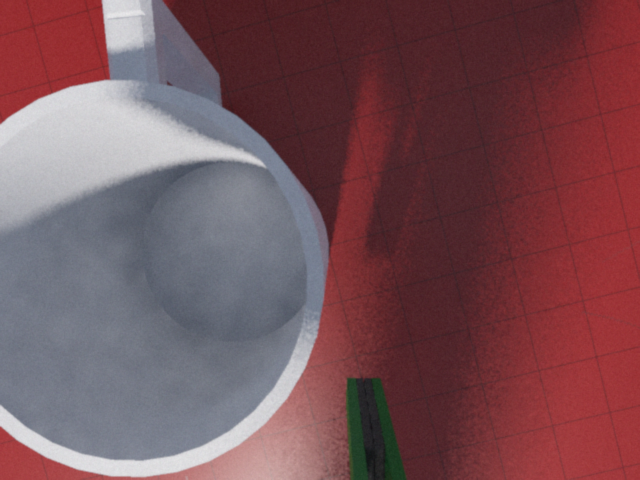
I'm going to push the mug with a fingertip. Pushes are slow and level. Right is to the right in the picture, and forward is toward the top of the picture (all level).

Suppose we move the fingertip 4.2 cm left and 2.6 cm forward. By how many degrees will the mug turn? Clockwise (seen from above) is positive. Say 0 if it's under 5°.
9

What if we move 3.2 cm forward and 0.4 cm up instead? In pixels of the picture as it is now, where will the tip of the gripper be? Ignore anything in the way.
(364, 297)

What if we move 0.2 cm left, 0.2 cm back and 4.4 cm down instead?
(350, 353)
